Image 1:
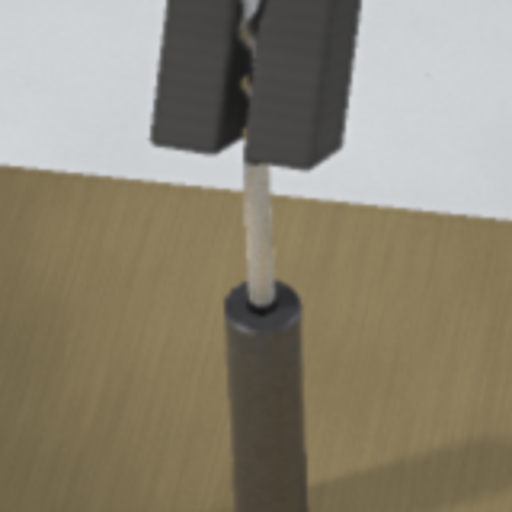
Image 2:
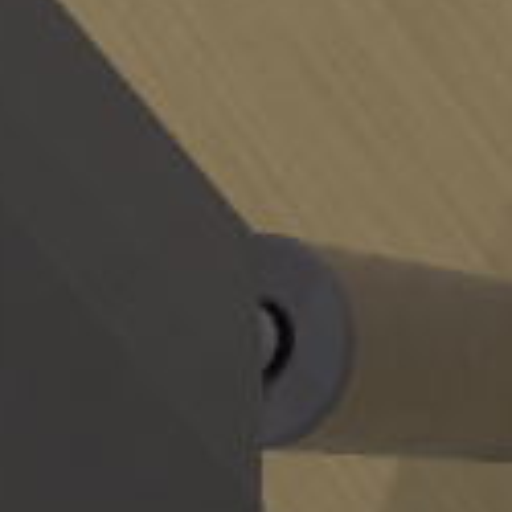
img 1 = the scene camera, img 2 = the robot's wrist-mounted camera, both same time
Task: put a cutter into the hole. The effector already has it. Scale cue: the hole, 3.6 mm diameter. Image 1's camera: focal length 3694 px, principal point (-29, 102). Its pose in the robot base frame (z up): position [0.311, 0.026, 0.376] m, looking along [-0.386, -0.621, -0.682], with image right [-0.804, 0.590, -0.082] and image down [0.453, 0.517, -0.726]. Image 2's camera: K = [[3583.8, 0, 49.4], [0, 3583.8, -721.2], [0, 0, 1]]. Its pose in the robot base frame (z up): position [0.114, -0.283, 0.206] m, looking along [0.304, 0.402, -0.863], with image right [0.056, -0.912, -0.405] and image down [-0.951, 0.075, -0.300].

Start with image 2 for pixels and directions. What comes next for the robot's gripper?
It's lined up and straight, so guide it straight in.
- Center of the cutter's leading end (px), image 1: (261, 298)
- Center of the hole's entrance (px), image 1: (262, 304)
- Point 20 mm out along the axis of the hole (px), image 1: (257, 188)
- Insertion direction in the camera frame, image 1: [0.08, 0.73, 0.68]
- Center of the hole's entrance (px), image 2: (253, 339)
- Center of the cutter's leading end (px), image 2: (247, 338)
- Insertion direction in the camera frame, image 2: [0.41, 0.30, 0.86]
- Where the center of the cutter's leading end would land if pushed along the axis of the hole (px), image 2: (254, 339)
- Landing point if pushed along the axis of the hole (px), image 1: (262, 304)
